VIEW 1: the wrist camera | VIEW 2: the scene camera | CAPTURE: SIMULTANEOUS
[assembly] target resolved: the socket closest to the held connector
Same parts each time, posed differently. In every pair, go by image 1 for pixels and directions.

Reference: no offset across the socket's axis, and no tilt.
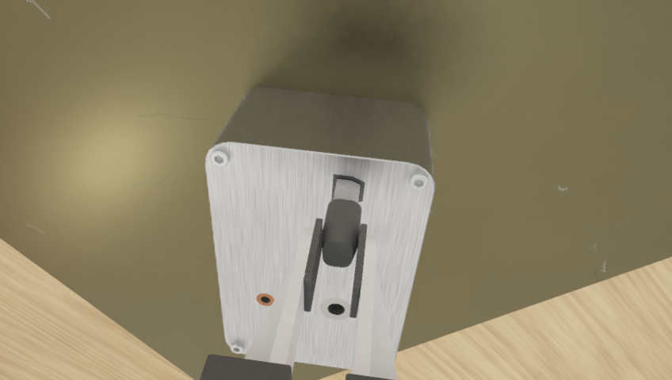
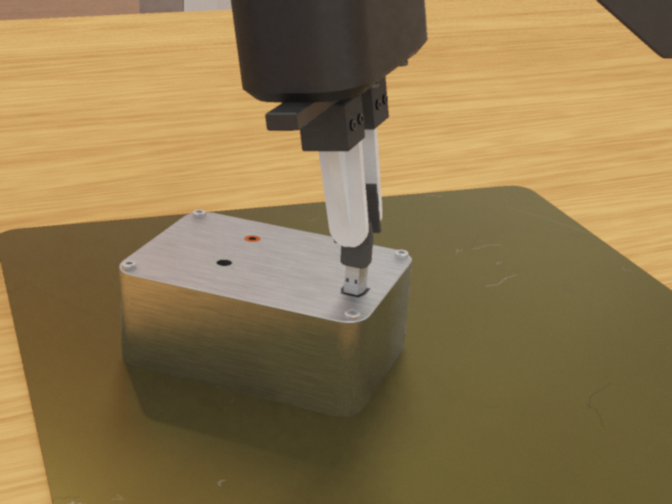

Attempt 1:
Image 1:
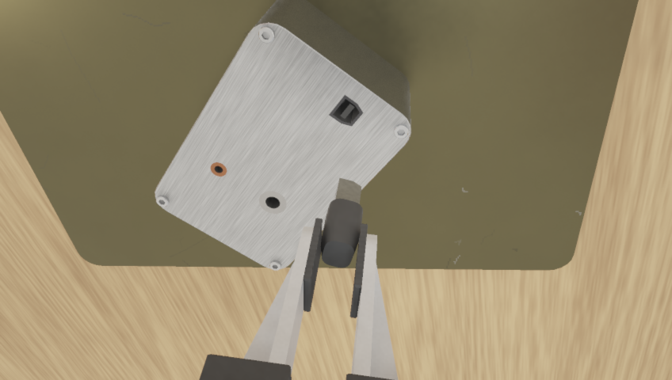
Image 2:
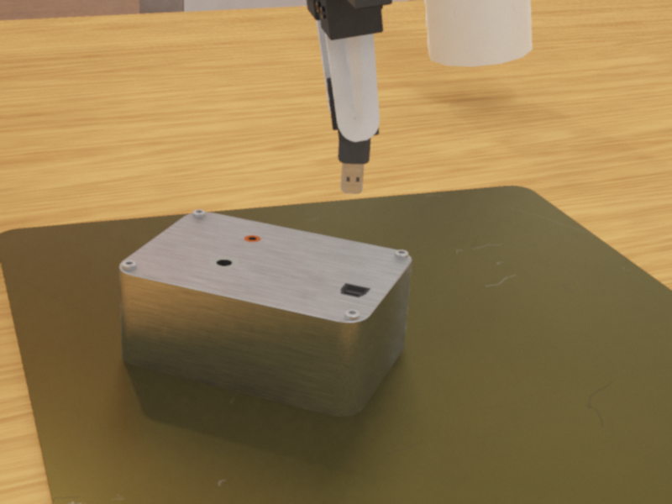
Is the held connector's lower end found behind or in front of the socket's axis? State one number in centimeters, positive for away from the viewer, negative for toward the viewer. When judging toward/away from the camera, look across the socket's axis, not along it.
0.42
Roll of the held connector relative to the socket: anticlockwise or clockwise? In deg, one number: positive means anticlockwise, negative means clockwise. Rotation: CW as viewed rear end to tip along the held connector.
22
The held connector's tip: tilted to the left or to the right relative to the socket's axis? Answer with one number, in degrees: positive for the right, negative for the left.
0
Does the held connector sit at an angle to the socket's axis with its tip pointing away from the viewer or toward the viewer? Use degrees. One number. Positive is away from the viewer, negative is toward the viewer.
0
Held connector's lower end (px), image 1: (348, 190)
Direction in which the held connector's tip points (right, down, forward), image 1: [0.11, -0.58, 0.81]
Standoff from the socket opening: 4.41 cm

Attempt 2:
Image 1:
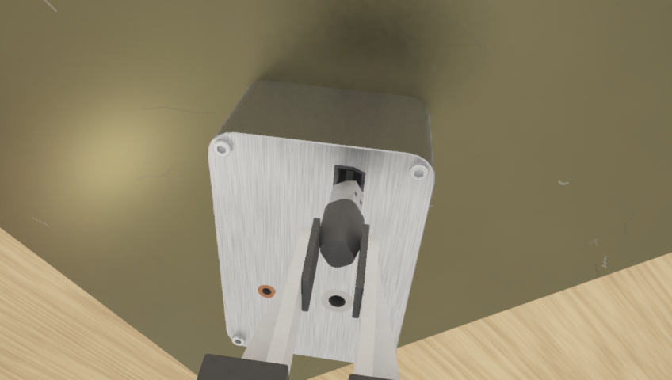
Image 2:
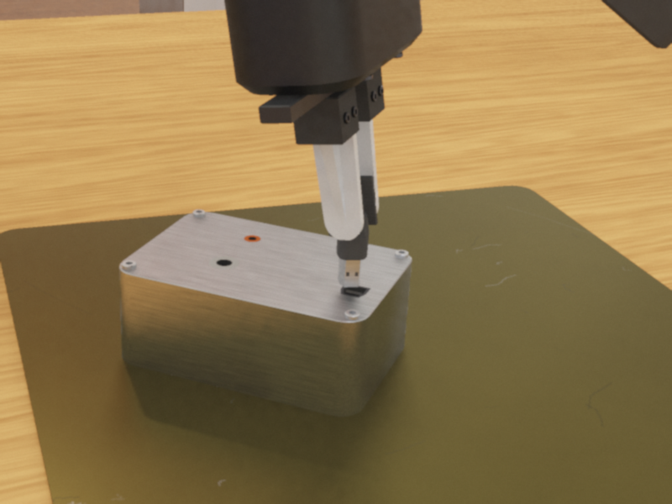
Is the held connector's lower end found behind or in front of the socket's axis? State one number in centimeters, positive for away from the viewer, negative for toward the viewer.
0.18
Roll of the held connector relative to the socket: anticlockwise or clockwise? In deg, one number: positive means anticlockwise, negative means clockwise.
31
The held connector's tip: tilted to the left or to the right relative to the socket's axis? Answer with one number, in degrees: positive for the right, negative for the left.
1
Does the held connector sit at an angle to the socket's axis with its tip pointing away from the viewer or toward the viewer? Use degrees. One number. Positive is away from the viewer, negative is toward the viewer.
0
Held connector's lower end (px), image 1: (349, 191)
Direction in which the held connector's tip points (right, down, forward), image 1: [0.14, -0.56, 0.81]
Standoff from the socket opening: 0.30 cm

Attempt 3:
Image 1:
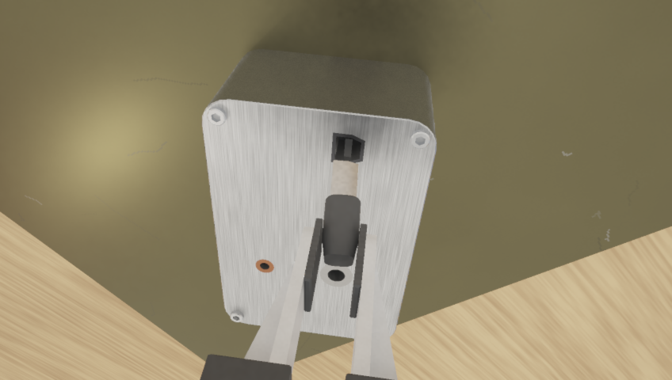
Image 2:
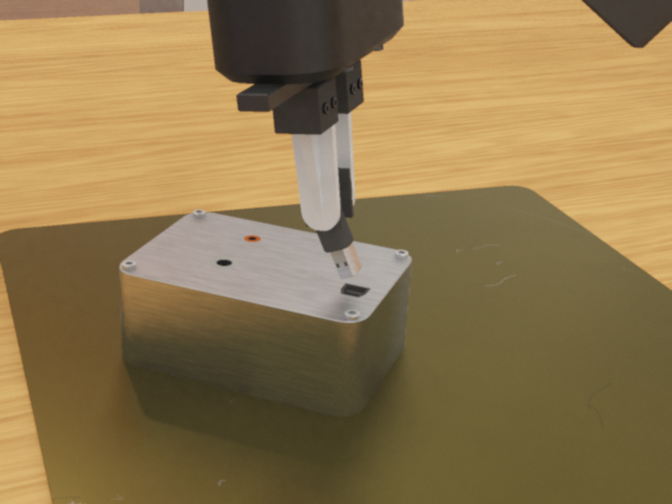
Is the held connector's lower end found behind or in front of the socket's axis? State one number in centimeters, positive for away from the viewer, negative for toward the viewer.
0.20
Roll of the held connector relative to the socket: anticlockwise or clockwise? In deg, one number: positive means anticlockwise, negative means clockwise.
0
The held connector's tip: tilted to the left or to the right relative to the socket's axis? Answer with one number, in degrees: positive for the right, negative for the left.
-5
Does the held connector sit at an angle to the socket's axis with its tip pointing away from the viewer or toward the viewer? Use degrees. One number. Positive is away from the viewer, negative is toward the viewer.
-24
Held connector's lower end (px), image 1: (345, 167)
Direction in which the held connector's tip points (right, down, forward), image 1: [0.07, -0.87, 0.48]
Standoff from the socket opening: 0.70 cm
